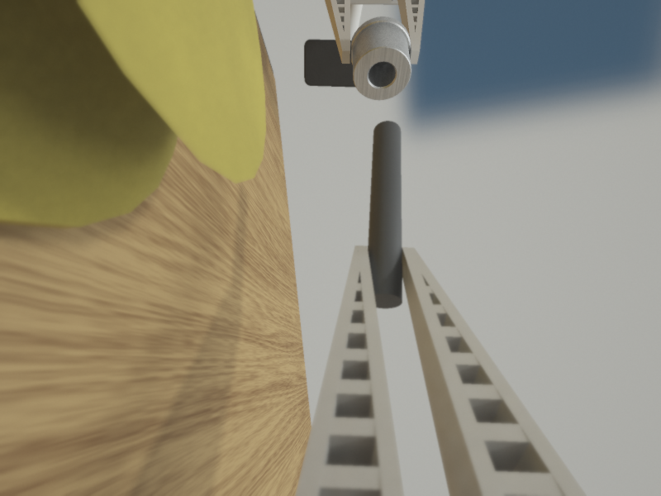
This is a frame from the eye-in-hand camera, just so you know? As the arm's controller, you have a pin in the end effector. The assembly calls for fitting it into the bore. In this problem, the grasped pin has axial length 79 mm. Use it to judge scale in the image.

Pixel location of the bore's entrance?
(381, 75)
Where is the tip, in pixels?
(387, 132)
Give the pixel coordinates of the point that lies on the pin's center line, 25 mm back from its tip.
(386, 175)
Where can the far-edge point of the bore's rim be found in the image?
(382, 87)
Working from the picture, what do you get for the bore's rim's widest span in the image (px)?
28
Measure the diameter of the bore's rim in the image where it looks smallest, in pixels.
24
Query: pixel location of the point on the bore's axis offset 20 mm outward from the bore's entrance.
(384, 101)
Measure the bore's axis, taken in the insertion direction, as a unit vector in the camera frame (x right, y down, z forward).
[0.03, -0.85, 0.52]
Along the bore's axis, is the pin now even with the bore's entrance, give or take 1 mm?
no
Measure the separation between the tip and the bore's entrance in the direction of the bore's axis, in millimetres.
42.9
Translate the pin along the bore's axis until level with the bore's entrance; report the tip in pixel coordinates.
(382, 72)
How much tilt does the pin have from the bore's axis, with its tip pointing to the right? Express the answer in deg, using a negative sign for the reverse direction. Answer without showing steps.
3.9
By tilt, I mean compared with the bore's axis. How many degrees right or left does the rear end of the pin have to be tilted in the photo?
3.9° right.
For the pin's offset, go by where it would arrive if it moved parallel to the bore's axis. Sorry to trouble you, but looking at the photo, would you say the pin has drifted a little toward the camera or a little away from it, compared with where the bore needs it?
toward
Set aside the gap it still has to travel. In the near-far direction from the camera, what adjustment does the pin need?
Move it farther from the camera.
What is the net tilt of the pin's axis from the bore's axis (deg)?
4.0
